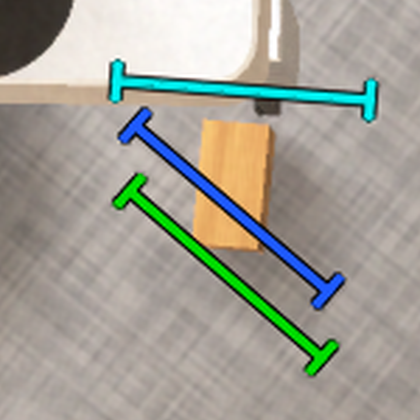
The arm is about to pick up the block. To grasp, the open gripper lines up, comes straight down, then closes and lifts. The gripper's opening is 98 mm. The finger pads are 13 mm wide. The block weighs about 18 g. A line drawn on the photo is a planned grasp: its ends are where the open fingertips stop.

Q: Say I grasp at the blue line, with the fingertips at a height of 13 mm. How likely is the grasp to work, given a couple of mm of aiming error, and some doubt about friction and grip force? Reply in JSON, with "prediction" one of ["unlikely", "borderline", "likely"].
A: {"prediction": "likely"}
